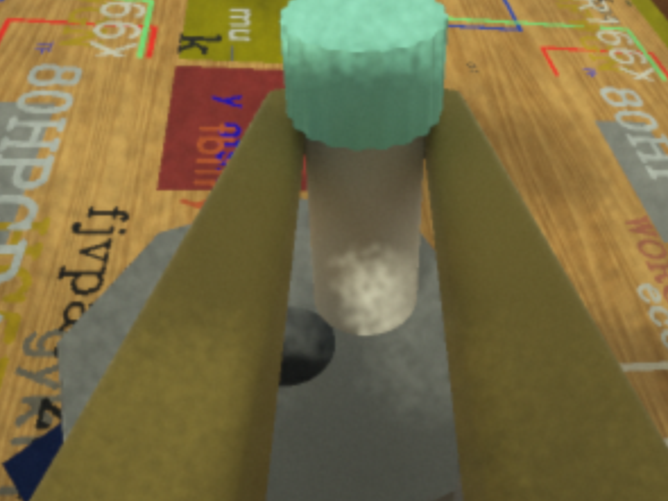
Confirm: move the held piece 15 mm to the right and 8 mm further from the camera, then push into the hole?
Not yet. That move goes the wrong way. Move the held piece 15 mm to the left and 8 mm further from the camera. Then slide it straight in.

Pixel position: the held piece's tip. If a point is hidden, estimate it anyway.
(365, 297)

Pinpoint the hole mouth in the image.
(288, 344)

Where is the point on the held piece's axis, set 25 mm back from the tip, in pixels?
(364, 186)

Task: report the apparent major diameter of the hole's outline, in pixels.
96 px

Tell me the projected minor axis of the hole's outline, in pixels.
77 px

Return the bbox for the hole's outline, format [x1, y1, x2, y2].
[240, 307, 335, 386]

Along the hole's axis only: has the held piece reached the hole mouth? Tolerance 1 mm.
No

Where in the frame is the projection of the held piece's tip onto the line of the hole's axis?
(281, 269)

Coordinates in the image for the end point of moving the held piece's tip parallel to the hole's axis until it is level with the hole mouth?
(365, 373)
